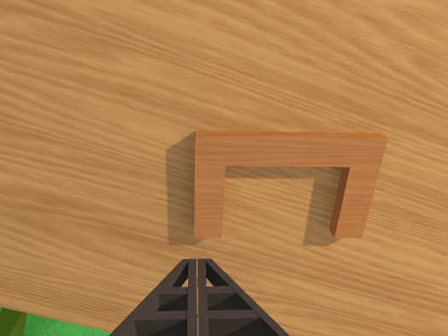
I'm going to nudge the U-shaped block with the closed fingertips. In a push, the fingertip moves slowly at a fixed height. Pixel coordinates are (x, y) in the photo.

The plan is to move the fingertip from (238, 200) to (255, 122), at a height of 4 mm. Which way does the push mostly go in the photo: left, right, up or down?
up

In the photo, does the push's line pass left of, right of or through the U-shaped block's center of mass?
Left of it

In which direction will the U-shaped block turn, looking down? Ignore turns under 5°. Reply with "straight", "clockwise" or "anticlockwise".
clockwise
